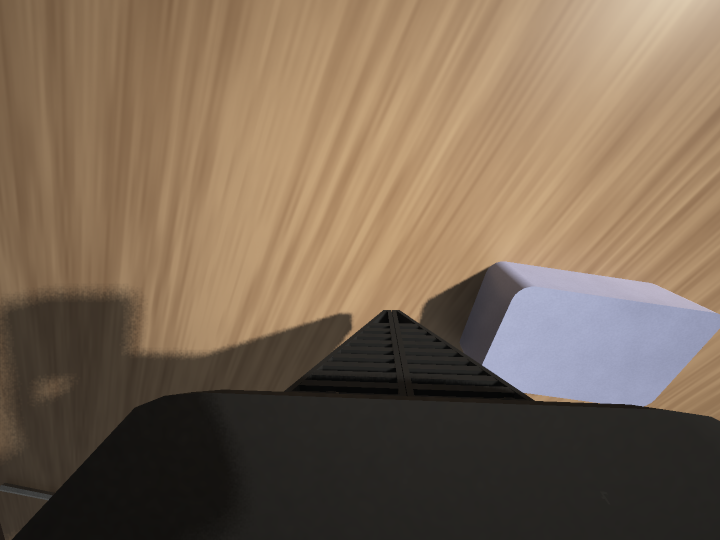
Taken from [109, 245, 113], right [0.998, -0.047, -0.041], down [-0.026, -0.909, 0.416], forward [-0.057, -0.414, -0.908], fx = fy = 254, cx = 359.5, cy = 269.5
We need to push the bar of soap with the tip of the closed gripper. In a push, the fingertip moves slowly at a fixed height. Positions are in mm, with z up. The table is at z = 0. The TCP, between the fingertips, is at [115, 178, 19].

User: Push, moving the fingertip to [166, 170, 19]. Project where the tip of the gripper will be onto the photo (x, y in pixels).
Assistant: [504, 333]

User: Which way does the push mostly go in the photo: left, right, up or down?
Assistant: right

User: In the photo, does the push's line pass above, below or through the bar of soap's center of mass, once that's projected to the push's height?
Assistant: Through it

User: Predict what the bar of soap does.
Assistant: It slides along with almost no turn.

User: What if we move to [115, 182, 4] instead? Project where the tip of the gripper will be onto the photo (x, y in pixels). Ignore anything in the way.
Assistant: [387, 293]
